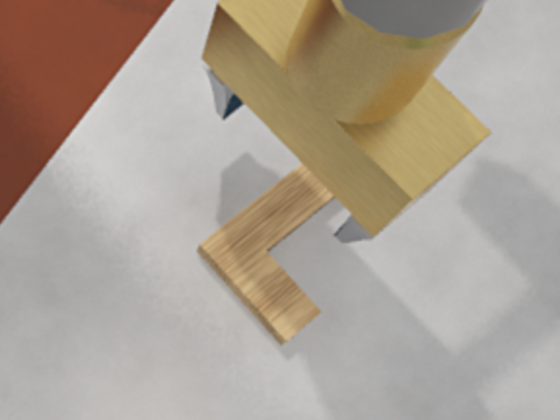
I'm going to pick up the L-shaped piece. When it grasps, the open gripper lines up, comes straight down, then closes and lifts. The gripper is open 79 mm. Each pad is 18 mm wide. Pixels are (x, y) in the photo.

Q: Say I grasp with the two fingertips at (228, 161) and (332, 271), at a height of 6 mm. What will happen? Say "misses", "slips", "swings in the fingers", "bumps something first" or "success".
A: success
